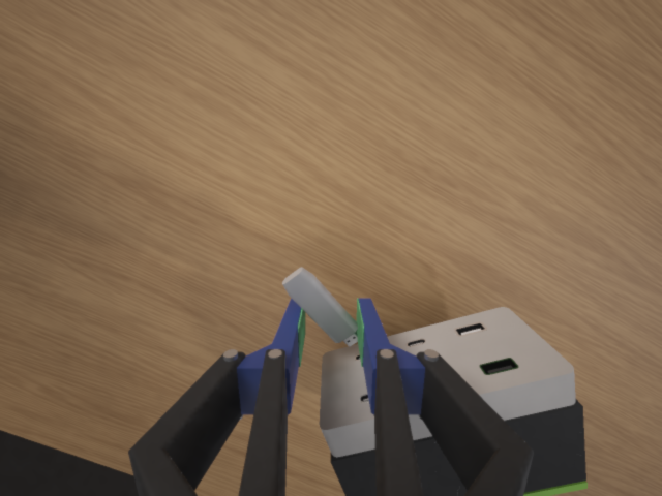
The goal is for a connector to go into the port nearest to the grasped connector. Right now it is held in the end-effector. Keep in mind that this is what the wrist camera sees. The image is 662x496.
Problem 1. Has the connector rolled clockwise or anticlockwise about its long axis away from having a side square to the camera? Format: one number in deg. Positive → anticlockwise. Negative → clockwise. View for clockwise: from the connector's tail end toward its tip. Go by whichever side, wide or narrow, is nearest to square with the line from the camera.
-22
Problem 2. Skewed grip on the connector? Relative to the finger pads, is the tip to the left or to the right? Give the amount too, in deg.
38° right
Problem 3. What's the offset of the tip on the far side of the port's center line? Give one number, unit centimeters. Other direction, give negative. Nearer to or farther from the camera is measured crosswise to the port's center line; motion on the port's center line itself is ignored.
0.06
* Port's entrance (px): (364, 356)
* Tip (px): (354, 342)
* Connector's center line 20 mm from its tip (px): (330, 316)
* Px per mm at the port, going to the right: 1.9
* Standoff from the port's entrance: 0.96 cm
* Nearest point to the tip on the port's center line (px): (359, 341)
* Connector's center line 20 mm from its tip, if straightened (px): (343, 309)
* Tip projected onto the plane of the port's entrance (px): (359, 356)
